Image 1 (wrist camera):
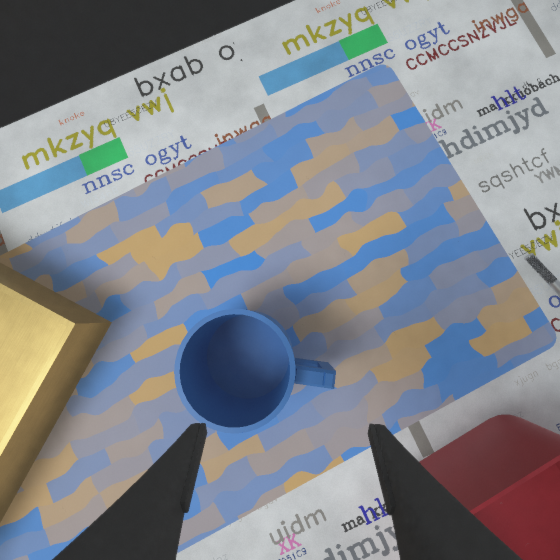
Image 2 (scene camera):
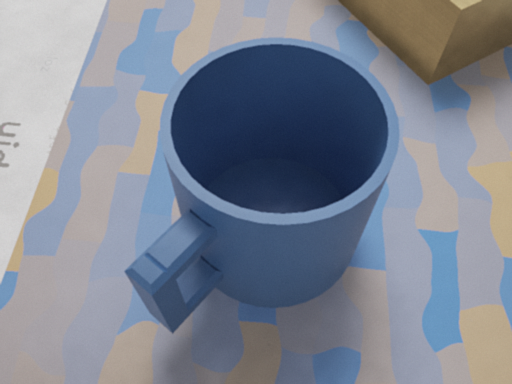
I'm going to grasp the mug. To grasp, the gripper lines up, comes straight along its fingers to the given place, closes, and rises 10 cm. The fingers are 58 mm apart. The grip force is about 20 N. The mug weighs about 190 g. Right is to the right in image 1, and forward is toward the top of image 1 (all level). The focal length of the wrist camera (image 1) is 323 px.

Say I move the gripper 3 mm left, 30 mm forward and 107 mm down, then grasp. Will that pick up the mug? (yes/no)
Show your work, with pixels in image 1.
Open fingertips: [240, 330] and [323, 330]
Their height above the table: 58 mm
Way in: clear.
The fingers overlap it by 23 mm from their tips.
Width at the pads: 13 mm
Once gripped, the pads press on it about 5° from head-on.
Weight: about 190 g
Center of mass: [251, 361]
The pads can hold that.
Answer: yes

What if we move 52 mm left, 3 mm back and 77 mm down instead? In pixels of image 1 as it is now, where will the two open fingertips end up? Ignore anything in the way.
[151, 388] and [247, 388]

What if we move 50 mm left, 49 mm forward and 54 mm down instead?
[143, 298] and [248, 298]
